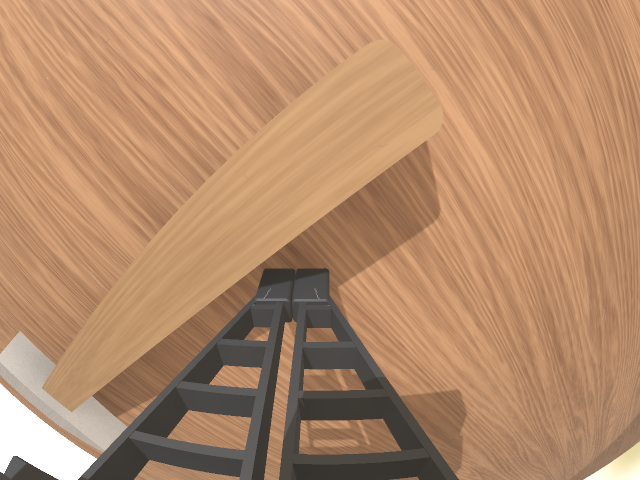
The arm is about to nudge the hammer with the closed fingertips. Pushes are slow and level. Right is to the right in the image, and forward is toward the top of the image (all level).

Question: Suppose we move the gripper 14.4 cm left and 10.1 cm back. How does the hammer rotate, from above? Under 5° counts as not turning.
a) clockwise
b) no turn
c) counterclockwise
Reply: b

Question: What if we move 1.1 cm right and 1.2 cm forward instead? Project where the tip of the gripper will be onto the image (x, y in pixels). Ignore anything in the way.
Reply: [330, 247]

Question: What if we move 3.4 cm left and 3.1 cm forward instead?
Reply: [184, 192]

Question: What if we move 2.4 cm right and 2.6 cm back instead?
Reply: [362, 336]

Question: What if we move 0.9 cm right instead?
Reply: [324, 278]
